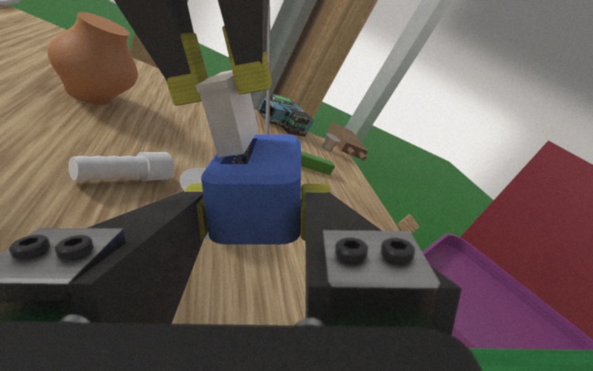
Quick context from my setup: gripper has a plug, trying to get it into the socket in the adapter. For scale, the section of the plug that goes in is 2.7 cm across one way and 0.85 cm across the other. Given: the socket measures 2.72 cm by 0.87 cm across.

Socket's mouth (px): (240, 149)
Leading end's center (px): (240, 142)
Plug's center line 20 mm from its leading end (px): (225, 84)
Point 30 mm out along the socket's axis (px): (233, 59)
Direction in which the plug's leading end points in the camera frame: [0.17, 0.89, 0.42]
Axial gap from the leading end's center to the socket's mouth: 2.7 mm
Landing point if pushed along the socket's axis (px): (240, 149)

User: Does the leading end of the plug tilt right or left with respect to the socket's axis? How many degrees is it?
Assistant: Right, 9.4 degrees

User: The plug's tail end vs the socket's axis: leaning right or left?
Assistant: Left

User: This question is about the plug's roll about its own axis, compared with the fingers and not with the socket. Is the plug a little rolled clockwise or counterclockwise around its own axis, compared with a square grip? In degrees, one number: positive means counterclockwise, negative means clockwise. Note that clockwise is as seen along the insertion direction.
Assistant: -3.0

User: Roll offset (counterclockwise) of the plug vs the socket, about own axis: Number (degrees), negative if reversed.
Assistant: -3.0

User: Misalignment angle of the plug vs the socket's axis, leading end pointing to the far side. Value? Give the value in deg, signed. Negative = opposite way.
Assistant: -1.8

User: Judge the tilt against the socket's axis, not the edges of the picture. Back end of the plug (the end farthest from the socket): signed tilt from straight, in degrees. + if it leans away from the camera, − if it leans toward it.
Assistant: 1.8°

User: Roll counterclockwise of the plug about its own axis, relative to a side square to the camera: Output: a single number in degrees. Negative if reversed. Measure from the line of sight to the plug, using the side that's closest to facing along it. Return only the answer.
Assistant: -16.4
